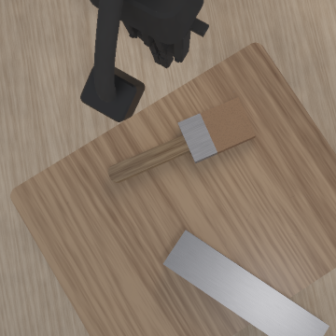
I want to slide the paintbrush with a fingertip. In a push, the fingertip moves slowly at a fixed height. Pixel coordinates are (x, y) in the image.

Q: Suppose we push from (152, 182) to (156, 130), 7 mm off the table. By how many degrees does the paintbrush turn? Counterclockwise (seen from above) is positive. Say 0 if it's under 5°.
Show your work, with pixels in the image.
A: In the image, it goes mostly up.
The center of mass is at (191, 141).
The push's line passes left of the center of mass.
Pushing up, left of the center of mass, turns it clockwise.
Answer: -30
